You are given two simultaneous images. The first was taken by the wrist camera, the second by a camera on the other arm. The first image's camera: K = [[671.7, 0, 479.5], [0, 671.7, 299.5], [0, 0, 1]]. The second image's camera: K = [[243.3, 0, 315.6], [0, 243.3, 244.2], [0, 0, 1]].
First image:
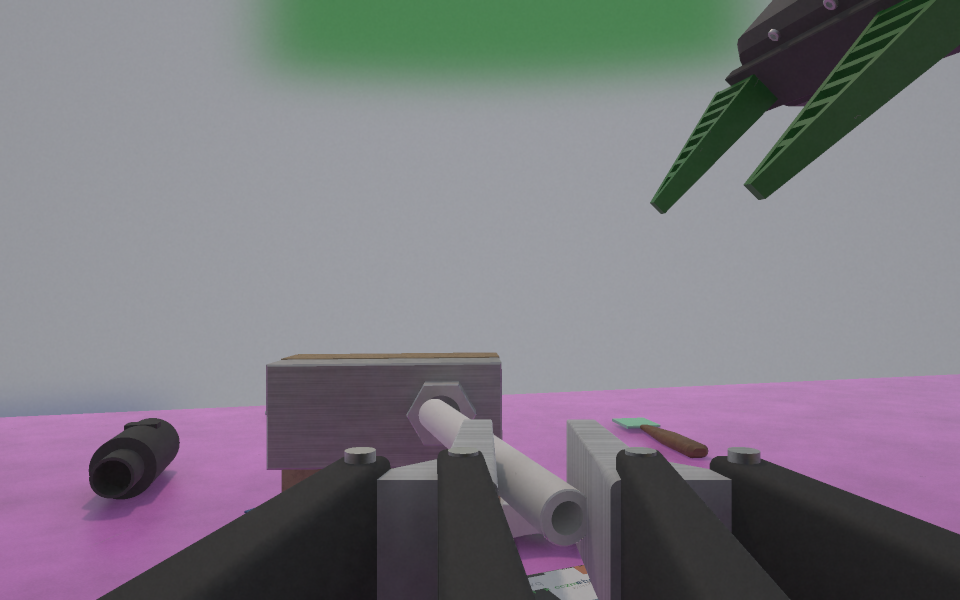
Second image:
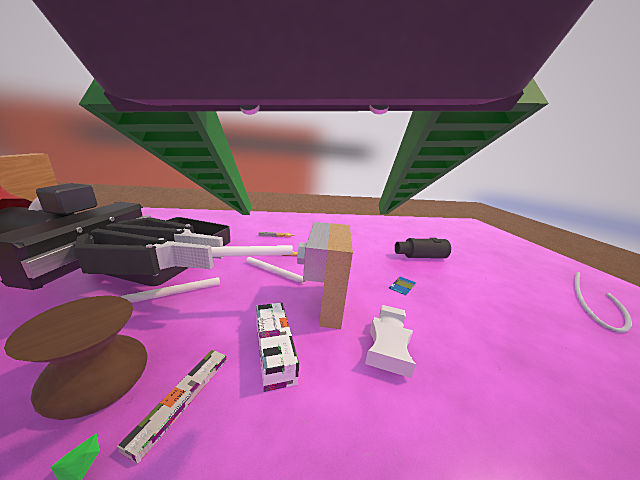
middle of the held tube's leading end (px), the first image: x=434, y=414
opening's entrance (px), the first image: x=441, y=414
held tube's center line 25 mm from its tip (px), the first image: x=454, y=430
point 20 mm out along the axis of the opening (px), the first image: x=439, y=425
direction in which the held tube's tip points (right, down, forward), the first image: [-0.29, -0.01, 0.96]
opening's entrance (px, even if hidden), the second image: x=298, y=252
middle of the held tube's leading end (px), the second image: x=292, y=250
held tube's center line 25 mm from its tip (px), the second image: x=267, y=250
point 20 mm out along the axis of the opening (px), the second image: x=279, y=250
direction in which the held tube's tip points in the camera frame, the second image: [0.98, -0.02, 0.18]
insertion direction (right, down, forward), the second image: [0.99, 0.11, -0.05]
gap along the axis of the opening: 7.2 mm
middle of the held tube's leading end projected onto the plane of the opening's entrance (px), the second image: x=298, y=250
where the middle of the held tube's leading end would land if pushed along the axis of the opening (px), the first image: x=435, y=410
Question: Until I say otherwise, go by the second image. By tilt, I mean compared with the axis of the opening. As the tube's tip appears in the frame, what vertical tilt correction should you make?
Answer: Tip tilted down
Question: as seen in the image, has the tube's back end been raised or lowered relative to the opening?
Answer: it's been lowered.
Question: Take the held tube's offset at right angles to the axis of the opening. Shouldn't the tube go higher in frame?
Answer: No
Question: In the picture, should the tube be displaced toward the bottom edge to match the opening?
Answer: Yes
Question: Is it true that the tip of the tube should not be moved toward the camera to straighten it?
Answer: No
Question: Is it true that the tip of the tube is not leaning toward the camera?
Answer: Yes
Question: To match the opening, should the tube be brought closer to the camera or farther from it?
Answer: Closer
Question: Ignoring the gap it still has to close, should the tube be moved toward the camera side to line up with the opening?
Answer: Yes
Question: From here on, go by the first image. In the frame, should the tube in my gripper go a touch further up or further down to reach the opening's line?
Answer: down
